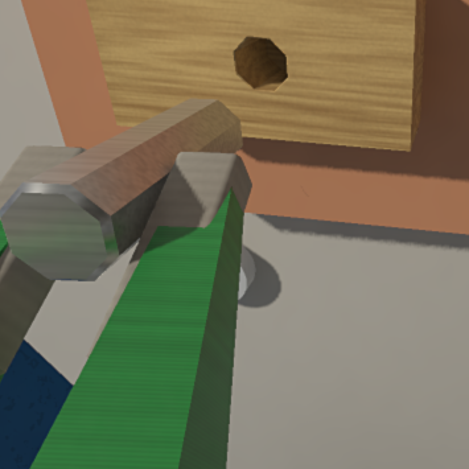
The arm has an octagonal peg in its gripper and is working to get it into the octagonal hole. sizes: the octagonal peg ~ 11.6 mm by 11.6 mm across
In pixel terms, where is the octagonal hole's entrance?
[261, 64]
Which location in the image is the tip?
[210, 130]
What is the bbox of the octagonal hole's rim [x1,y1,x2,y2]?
[234, 37, 287, 91]
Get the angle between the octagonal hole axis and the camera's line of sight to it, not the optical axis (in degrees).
28°
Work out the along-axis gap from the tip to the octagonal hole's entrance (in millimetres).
29.8 mm
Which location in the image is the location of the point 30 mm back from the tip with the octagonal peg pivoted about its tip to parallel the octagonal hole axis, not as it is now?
[89, 220]
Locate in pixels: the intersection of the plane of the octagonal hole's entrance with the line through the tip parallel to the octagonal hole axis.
[274, 82]
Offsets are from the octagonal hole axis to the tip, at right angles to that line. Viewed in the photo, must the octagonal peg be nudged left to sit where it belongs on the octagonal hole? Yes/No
Yes
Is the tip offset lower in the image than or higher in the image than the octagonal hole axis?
Lower
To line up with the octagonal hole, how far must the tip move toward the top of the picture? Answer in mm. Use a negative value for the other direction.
4.1
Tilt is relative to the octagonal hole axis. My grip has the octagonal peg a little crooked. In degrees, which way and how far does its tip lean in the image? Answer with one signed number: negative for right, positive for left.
5°
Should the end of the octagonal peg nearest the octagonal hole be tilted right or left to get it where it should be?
right
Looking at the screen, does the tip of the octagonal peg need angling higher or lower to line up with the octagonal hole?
Higher
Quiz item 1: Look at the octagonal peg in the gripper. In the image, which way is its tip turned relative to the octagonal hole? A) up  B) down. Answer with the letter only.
B
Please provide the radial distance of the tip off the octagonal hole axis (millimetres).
4.7 mm
